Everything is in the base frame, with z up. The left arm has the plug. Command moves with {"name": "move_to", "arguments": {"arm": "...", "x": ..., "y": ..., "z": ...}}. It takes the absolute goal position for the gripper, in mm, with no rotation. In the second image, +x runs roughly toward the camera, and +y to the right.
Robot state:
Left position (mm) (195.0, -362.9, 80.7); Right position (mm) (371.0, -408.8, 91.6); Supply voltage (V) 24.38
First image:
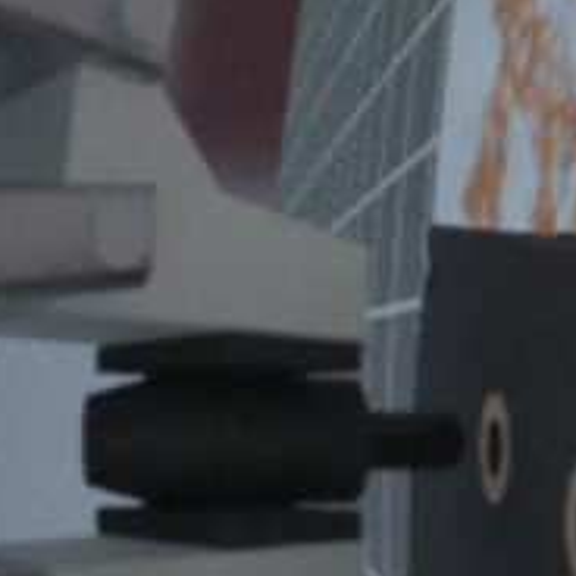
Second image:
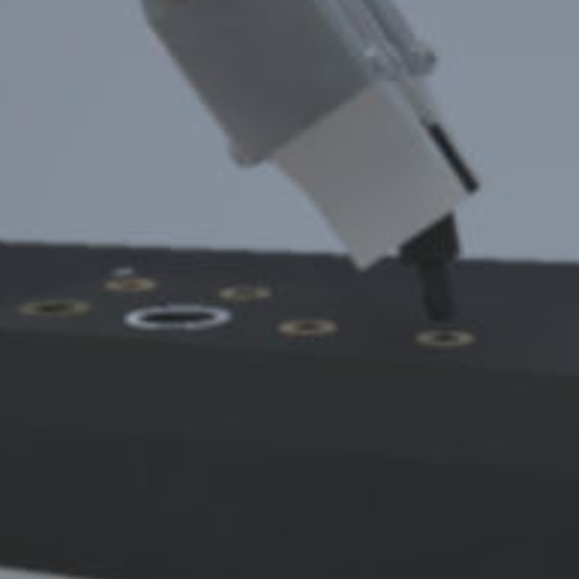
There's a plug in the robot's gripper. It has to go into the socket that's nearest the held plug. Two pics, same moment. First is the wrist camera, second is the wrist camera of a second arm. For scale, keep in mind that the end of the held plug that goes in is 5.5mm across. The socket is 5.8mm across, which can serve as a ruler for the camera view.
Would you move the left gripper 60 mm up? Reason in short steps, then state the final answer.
Now at (195.0, -362.9, 80.7)
Move by (0.0, 0.0, 60.0)
x: 195.0 + 0.0 = 195.0
y: -362.9 + 0.0 = -362.9
z: 80.7 + 60.0 = 140.7
Answer: {"name": "move_to", "arguments": {"arm": "left", "x": 195.0, "y": -362.9, "z": 140.7}}
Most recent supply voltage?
24.38 V
